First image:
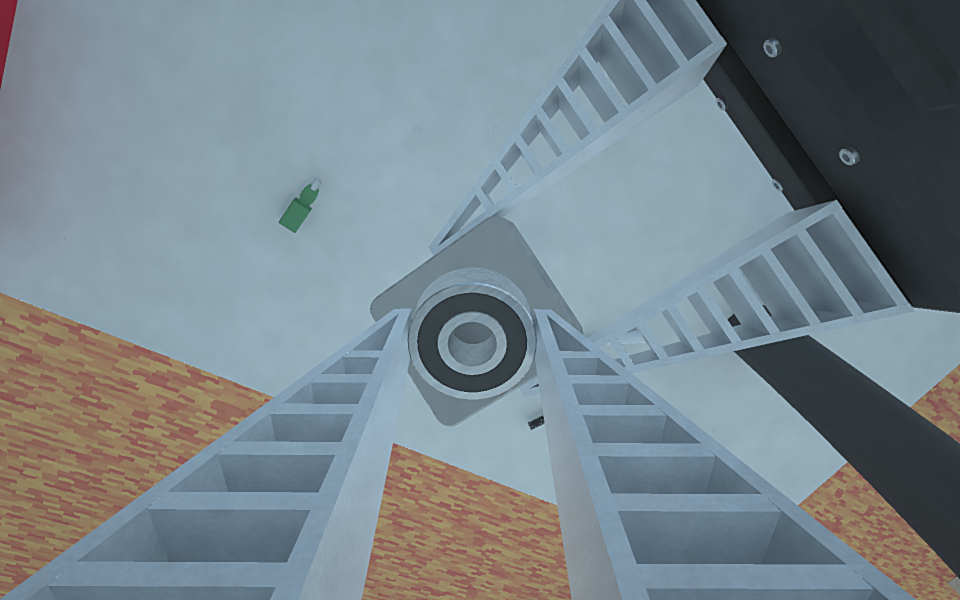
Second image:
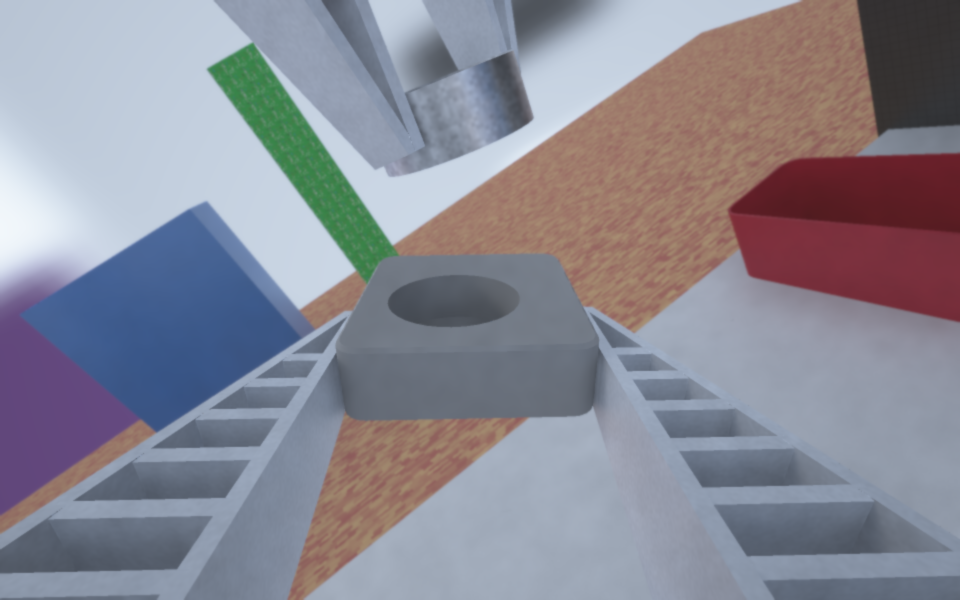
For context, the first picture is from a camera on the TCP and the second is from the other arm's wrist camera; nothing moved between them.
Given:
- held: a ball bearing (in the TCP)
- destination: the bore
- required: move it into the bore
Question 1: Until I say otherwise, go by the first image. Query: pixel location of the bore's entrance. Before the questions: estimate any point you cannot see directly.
(487, 325)
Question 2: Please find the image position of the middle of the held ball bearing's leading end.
(473, 323)
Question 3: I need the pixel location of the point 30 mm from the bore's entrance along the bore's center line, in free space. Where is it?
(463, 341)
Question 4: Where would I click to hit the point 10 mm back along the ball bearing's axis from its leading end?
(472, 340)
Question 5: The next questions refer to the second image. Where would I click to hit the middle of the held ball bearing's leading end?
(459, 145)
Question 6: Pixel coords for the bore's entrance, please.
(454, 297)
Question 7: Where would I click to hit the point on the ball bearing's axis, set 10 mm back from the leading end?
(439, 92)
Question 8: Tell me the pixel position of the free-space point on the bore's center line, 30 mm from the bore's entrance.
(449, 164)
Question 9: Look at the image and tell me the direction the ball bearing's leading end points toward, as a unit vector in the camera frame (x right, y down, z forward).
[0.35, 0.84, 0.41]
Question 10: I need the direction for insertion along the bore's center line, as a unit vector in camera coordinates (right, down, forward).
[0.01, 0.92, 0.40]
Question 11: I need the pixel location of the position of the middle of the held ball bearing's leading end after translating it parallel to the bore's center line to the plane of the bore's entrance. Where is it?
(464, 308)
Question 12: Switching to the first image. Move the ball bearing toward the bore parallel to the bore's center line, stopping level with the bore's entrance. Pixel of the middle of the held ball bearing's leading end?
(498, 309)
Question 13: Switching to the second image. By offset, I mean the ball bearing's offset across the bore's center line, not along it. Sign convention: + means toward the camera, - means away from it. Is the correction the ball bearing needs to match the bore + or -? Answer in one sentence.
The correction is -.
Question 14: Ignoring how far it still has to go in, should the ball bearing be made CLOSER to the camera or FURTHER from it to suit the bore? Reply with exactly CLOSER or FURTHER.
FURTHER
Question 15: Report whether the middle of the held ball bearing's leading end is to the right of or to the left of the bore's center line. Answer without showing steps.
right
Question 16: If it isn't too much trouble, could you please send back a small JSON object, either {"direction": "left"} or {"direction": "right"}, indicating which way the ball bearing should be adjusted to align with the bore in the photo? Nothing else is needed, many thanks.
{"direction": "left"}
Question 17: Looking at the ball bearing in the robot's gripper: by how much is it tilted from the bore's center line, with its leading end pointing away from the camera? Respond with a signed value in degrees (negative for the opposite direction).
1.2
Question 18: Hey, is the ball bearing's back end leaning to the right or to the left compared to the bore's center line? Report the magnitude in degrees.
left, 19.8 deg
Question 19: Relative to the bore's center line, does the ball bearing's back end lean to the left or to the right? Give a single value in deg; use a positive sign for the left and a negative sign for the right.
19.8
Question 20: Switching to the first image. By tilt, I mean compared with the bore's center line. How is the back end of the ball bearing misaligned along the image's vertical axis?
Tilted down
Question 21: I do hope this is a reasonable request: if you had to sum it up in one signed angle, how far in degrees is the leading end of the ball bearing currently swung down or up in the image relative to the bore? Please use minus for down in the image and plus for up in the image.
+15.2°
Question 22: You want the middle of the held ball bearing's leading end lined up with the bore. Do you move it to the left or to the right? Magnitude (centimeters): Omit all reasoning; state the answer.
left, 0.4 cm
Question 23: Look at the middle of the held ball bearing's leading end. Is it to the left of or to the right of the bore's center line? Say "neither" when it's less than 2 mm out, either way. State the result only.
right
